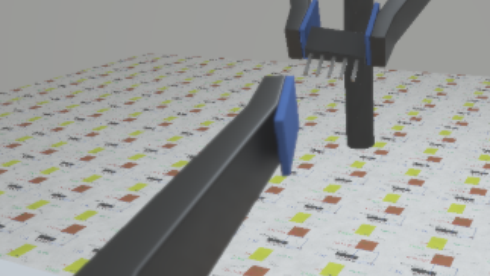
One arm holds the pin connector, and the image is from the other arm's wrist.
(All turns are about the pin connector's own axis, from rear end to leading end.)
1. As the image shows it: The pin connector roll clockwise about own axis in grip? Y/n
yes

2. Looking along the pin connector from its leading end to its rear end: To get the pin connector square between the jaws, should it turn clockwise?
no
